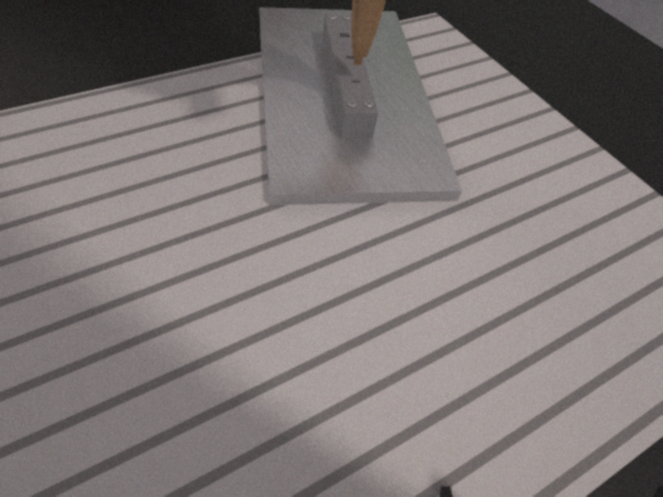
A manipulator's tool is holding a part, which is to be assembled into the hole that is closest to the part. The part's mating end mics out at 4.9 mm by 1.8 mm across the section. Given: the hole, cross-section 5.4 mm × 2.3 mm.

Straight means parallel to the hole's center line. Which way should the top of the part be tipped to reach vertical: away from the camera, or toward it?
away
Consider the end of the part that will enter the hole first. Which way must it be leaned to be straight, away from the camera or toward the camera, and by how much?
Toward the camera, 3.5°
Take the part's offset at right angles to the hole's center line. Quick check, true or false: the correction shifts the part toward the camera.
True
